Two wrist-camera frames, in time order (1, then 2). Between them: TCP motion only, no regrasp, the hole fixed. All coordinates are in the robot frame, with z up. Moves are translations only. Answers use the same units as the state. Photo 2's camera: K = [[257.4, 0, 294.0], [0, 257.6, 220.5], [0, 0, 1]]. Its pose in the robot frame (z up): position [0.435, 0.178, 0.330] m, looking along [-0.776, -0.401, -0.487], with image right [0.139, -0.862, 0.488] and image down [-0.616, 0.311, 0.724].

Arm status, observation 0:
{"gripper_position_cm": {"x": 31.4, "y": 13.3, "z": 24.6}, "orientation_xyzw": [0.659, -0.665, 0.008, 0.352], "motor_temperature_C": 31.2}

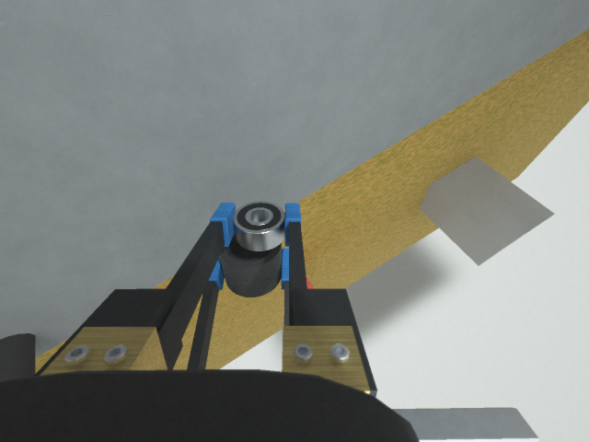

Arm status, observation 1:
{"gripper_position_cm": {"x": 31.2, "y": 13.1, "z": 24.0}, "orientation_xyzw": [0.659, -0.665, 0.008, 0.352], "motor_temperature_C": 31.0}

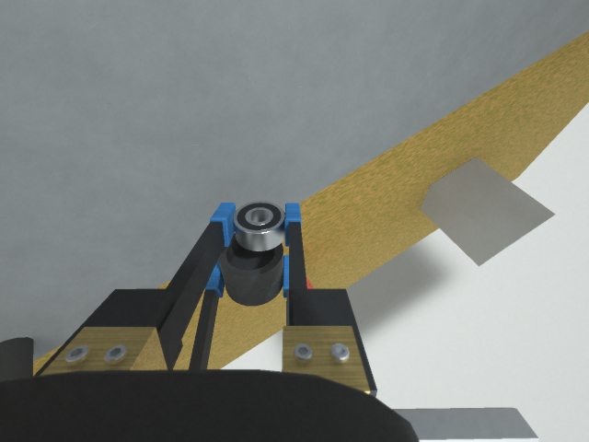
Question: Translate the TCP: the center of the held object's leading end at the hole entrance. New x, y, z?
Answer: {"x": 30.1, "y": 13.8, "z": 24.2}
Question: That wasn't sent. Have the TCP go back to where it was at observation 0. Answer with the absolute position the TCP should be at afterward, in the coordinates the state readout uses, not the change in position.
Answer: {"x": 31.4, "y": 13.3, "z": 24.6}
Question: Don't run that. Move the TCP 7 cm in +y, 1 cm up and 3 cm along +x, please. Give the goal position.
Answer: {"x": 34.2, "y": 20.1, "z": 25.0}
